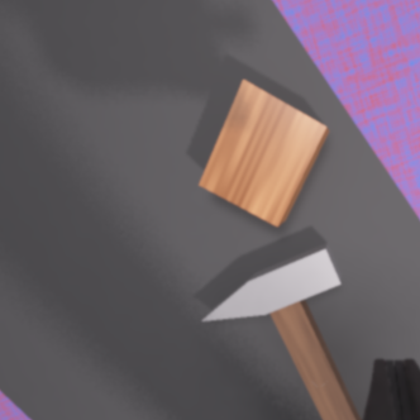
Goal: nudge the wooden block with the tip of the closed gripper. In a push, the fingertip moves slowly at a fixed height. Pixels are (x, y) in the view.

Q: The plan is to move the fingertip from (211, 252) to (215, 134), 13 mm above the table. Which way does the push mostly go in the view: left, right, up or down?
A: up

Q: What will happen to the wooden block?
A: It slides, and turns clockwise by about 40° (seen from above).
